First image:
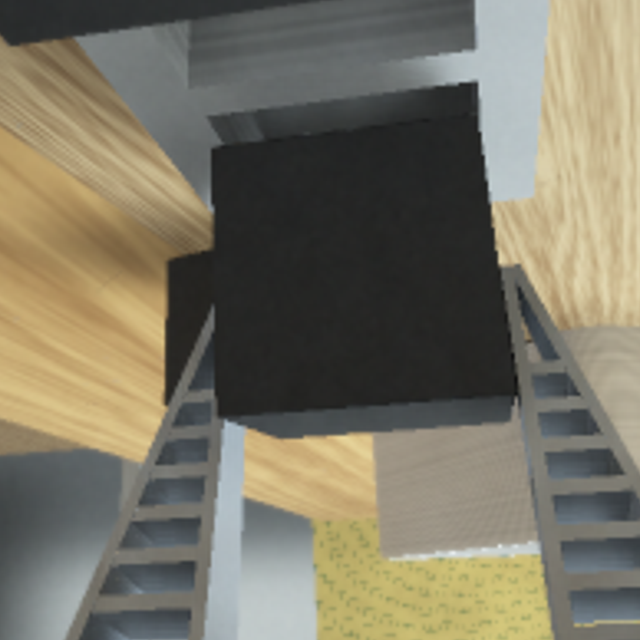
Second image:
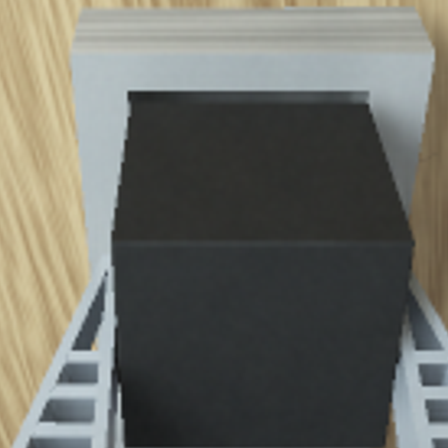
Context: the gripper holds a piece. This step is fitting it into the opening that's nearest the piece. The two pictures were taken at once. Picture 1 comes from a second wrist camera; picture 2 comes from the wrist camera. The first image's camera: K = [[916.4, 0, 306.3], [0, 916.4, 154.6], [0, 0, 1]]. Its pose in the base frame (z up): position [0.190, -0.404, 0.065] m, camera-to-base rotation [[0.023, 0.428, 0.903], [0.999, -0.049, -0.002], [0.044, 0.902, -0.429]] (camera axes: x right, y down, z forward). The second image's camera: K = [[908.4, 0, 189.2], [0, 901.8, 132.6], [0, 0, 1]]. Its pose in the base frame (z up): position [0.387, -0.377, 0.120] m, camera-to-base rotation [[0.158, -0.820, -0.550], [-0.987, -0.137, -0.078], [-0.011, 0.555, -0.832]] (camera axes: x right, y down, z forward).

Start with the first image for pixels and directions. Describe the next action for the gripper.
Swing the piece's rear end 3° toward the viewer, pivoting on its leading end. Then guide it straight in.
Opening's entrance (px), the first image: (358, 155)
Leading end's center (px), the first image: (359, 175)
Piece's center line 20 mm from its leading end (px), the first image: (371, 319)
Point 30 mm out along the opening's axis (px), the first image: (374, 371)
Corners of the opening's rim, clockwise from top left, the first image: (205, 116), (478, 80), (483, 188), (267, 212)
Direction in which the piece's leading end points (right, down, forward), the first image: [-0.05, -0.93, 0.37]
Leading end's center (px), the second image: (246, 198)
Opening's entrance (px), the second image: (245, 186)
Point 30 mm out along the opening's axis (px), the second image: (255, 332)
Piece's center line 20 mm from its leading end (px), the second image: (252, 285)
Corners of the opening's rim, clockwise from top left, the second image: (127, 90), (369, 90), (348, 270), (137, 269)
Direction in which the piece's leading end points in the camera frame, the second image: [0.01, -0.50, 0.86]
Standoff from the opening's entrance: 3.0 mm
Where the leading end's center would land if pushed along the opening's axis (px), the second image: (245, 186)
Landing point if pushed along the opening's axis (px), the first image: (358, 156)
